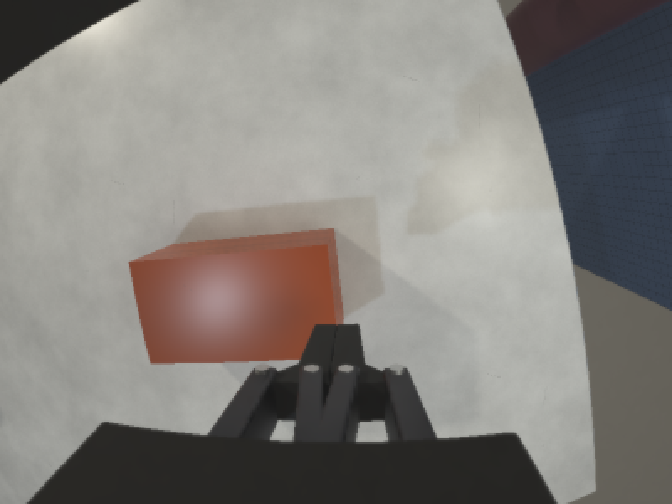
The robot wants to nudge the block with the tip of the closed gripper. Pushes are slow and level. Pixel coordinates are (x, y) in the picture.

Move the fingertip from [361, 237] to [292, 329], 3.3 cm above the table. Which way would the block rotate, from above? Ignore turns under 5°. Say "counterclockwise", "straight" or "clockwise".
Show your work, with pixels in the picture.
In the picture, it goes mostly down.
The center of mass is at [243, 294].
The push's line passes right of the center of mass.
Pushing down, right of the center of mass, turns it clockwise.
Answer: clockwise
